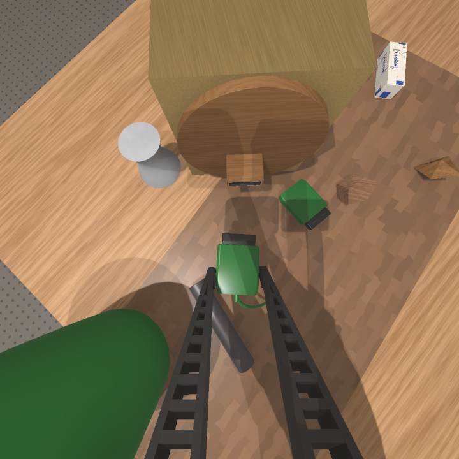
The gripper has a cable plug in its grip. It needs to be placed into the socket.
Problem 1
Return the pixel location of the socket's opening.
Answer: (244, 183)
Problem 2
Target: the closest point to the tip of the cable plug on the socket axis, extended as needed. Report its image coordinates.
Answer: (247, 234)
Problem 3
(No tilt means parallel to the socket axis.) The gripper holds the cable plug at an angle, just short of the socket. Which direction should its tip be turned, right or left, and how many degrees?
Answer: Left, 5 degrees
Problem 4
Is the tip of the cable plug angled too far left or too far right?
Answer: Too far right
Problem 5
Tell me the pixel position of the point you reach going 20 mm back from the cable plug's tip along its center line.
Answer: (237, 259)
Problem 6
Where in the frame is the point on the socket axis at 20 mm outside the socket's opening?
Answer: (245, 206)
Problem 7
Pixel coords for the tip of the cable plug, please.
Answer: (238, 234)
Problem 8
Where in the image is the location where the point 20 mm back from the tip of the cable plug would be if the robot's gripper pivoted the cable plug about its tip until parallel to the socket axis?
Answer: (239, 259)
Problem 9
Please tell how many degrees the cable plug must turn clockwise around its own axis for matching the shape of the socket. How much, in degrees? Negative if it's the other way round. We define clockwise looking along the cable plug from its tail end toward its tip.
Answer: 0
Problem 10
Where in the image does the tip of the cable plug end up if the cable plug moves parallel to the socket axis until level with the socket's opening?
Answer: (236, 184)
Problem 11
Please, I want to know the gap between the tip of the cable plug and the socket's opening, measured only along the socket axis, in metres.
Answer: 0.043
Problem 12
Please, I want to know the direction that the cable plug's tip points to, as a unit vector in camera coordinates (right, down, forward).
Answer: [0.05, -0.99, 0.14]
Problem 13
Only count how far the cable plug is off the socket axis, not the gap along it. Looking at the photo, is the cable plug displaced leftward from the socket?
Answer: Yes
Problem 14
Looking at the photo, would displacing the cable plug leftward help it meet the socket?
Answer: No
